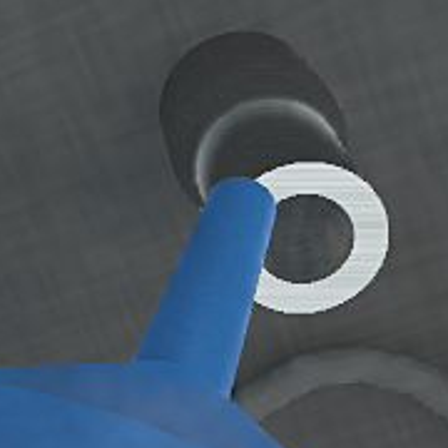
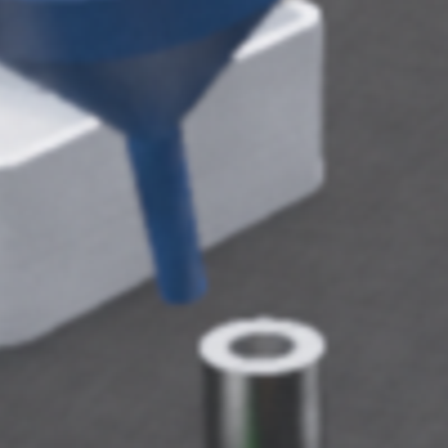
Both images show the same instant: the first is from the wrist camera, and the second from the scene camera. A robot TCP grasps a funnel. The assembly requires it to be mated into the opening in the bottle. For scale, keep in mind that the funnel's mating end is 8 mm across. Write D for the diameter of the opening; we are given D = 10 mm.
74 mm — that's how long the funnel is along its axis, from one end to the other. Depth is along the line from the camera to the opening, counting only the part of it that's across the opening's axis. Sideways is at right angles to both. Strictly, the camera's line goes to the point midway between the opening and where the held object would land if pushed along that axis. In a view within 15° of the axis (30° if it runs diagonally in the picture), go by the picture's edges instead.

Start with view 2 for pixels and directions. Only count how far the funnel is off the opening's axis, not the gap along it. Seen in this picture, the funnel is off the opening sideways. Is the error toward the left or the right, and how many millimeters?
Toward the left, 10.6 mm
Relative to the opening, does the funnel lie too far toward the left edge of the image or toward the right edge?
It lies too far toward the left edge.
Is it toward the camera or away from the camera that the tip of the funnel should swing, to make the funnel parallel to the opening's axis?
toward
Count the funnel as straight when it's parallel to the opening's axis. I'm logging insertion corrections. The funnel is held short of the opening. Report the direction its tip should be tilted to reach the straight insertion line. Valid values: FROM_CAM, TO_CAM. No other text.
TO_CAM
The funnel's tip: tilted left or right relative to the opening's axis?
right
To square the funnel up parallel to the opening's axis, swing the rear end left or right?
right
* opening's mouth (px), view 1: (303, 239)
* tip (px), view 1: (241, 206)
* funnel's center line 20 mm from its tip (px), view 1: (197, 328)
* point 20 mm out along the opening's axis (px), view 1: (348, 329)
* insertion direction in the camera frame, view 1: [0.11, -0.34, 0.93]
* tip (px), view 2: (182, 289)
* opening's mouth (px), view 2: (262, 346)
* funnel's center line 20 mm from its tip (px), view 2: (161, 179)
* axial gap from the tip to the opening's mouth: 8.8 mm
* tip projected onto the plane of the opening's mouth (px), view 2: (184, 348)
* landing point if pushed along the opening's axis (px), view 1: (228, 174)
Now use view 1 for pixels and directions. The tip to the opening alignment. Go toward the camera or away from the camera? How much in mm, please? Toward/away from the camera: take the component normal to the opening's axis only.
9.7 mm away
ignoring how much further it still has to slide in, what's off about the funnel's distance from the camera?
it's too close
